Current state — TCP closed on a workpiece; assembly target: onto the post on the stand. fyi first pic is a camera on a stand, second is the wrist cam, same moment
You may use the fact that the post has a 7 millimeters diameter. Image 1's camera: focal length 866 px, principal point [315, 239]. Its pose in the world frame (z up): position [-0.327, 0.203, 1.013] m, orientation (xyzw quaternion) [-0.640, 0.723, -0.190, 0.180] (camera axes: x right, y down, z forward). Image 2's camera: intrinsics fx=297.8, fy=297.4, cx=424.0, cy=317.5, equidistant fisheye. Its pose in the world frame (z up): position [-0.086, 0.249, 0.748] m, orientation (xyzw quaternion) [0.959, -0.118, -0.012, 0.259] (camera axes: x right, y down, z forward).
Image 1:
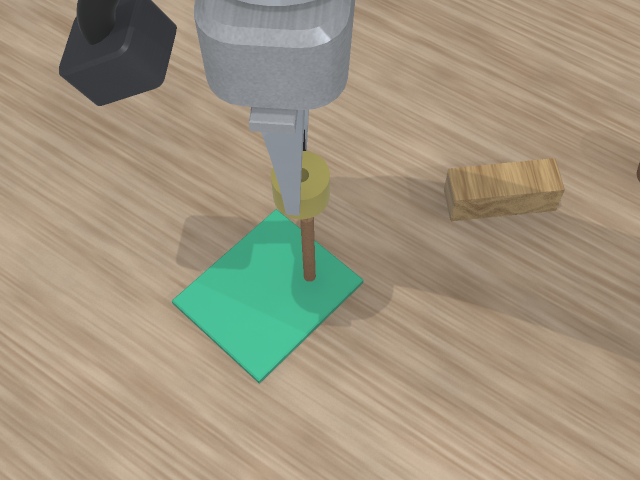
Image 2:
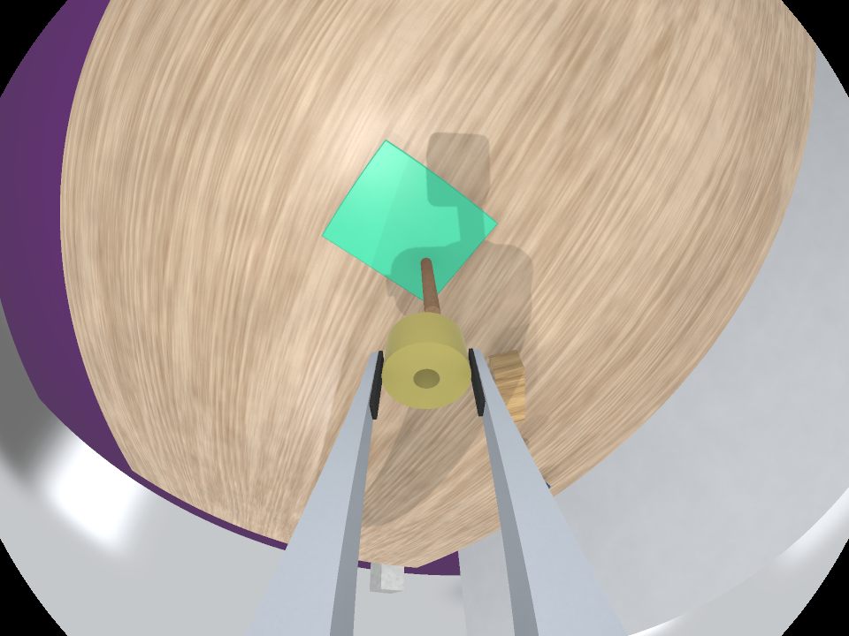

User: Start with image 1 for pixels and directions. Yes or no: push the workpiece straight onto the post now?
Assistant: No. Move the workpiece 2.1 mm right and 3.8 mm to the far side. Then slide it straight on.
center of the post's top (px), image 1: [306, 215]
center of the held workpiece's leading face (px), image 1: [301, 195]
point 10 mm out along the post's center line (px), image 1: [306, 204]
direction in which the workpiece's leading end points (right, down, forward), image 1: [0.02, 0.48, 0.88]
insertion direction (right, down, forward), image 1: [0.02, 0.50, 0.86]
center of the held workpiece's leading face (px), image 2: [425, 345]
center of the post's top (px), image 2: [432, 314]
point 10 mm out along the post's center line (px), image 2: [434, 326]
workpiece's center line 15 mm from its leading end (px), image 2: [426, 373]
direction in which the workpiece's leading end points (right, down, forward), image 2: [-0.01, -0.50, 0.87]
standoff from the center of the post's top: 25.0 mm
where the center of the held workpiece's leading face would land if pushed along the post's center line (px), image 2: [423, 311]
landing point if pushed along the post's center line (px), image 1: [303, 221]
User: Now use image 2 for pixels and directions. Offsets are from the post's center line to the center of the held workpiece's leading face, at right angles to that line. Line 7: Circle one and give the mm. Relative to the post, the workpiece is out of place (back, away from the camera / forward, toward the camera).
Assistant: Forward, toward the camera, 1.8 mm
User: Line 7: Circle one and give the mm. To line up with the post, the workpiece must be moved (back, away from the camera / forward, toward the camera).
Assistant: Back, away from the camera, 1.8 mm
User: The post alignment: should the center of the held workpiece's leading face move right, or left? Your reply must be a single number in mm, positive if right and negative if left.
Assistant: 3.9
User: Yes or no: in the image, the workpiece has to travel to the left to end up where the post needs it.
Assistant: No
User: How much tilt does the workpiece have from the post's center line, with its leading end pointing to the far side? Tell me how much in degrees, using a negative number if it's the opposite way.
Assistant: 0
